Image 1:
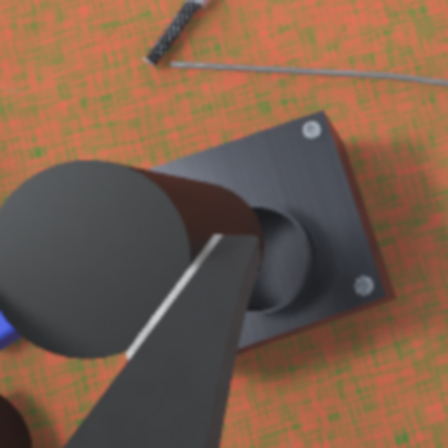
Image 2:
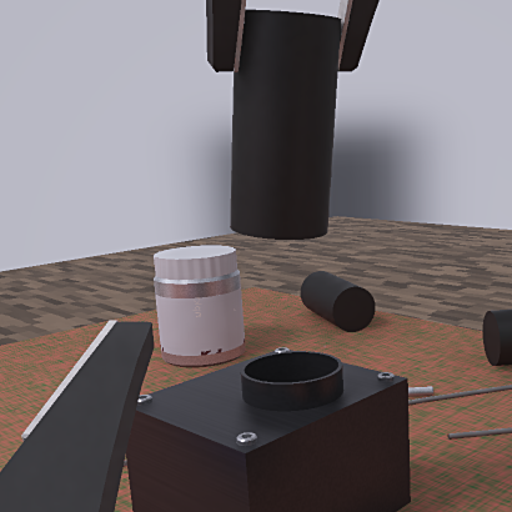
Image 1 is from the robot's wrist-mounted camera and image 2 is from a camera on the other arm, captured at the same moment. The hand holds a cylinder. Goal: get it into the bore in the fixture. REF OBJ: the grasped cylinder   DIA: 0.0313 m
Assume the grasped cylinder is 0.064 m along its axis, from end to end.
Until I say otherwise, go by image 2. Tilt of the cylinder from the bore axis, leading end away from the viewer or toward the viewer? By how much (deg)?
away, 5°
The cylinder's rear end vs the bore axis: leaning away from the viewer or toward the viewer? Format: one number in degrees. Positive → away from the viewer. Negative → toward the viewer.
-5
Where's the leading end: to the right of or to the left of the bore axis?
left
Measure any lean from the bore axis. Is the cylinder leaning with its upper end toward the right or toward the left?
Its upper end is leaning toward the right.
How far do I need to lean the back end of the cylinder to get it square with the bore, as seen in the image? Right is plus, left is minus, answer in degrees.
-6°
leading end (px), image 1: [198, 246]
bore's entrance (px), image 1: [254, 258]
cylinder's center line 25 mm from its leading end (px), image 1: [166, 250]
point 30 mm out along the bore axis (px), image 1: [225, 251]
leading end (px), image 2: [279, 228]
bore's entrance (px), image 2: [291, 366]
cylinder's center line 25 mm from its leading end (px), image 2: [282, 149]
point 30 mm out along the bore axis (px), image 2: [286, 279]
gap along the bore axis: 46.9 mm
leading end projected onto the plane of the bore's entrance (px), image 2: [287, 367]
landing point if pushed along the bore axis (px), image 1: [249, 259]
